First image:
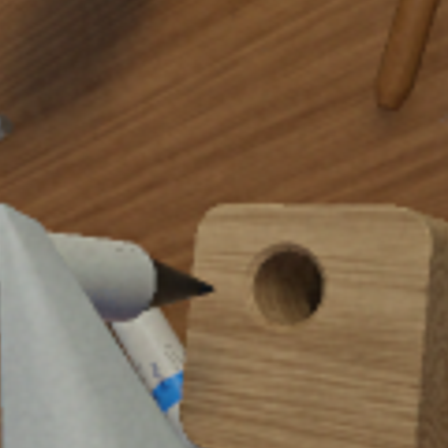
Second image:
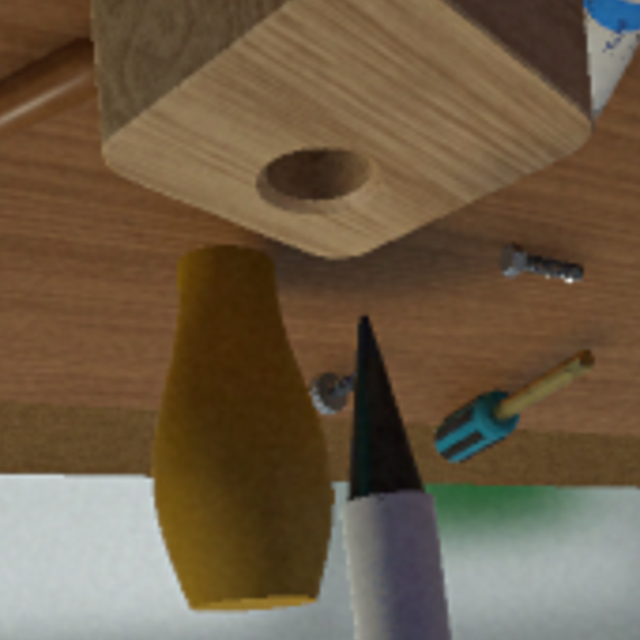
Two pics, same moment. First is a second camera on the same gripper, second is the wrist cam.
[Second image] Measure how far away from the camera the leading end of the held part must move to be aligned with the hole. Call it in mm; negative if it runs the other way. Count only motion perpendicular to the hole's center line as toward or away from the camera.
-3
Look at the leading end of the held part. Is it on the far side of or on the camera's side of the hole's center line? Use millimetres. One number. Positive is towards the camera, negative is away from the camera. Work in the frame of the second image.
-3
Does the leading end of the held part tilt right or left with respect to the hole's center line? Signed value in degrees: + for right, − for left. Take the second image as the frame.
-2
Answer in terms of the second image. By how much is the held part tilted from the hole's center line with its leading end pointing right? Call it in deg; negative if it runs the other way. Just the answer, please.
-2
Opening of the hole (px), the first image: (283, 287)
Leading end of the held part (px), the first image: (211, 288)
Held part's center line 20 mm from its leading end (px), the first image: (163, 285)
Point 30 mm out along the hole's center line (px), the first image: (222, 277)
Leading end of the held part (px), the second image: (363, 316)
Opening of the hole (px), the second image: (319, 183)
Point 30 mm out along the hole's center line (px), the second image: (333, 344)
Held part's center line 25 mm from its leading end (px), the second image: (380, 448)
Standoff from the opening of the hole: 24 mm
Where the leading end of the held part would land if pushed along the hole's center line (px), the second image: (353, 189)
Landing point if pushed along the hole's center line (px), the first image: (260, 295)
